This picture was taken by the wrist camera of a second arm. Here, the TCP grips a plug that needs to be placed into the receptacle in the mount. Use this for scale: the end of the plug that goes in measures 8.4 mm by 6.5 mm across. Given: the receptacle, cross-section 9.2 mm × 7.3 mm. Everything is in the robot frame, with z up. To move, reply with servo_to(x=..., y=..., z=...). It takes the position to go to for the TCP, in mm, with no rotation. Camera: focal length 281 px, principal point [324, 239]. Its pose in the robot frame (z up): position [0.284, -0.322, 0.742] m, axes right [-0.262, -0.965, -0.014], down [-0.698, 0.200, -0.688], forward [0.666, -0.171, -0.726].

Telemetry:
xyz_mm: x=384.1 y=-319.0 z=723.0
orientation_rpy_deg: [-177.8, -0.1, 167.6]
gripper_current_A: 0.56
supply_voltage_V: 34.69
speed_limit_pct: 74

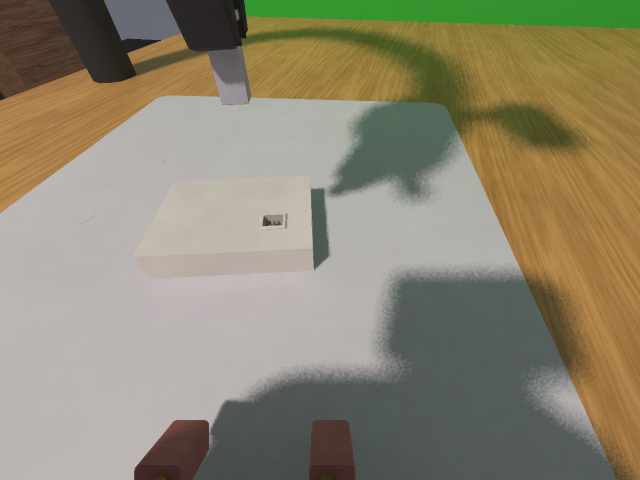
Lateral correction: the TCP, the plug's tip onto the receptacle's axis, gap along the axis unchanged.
servo_to(x=383.3, y=-322.8, z=723.0)

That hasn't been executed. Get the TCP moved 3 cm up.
servo_to(x=384.1, y=-319.0, z=753.0)
